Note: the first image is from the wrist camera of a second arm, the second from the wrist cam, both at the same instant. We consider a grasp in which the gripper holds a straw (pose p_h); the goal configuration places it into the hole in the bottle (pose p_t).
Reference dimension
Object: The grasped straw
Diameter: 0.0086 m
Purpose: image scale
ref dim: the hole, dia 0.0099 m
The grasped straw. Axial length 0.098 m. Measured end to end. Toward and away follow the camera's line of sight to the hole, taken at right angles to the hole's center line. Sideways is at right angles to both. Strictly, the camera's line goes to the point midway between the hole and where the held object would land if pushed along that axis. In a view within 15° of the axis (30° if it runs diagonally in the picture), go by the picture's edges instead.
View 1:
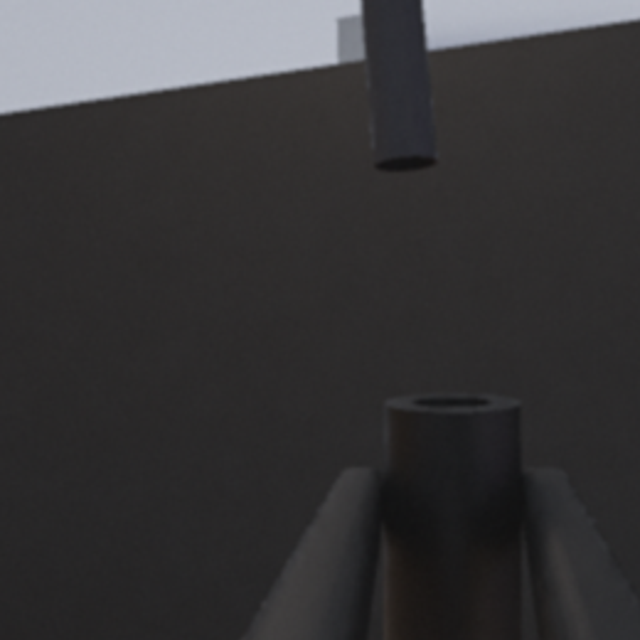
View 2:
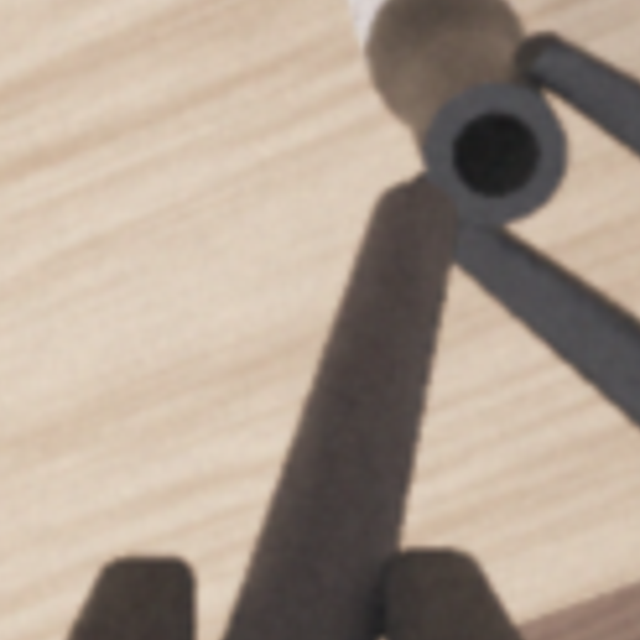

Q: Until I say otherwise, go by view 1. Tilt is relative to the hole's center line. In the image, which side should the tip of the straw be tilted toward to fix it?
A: Left

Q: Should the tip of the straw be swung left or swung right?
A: It should be swung left.

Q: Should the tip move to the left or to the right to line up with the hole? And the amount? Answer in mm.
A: right, 6 mm

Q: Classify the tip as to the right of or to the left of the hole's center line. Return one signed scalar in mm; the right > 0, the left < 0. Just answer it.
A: -6

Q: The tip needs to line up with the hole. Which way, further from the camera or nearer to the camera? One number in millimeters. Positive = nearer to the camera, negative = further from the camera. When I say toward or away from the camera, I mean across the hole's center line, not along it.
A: +10

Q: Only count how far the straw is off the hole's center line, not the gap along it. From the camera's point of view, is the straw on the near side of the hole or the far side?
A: The far side.

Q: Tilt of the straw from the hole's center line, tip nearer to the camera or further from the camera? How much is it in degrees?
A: nearer, 7 deg

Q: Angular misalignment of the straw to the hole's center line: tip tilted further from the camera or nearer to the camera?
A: nearer
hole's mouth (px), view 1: (452, 402)
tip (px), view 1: (406, 164)
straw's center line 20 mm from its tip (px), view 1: (393, 22)
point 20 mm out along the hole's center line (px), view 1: (452, 236)
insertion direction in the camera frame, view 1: [0.00, 1.00, -0.06]
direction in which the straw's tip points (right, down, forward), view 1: [0.10, 0.98, -0.18]
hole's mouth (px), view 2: (495, 154)
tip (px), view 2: (414, 222)
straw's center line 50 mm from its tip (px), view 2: (362, 418)
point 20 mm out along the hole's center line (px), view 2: (519, 203)
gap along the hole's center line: 30 mm
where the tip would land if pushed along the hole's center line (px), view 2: (393, 147)
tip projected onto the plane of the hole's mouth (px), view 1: (405, 392)
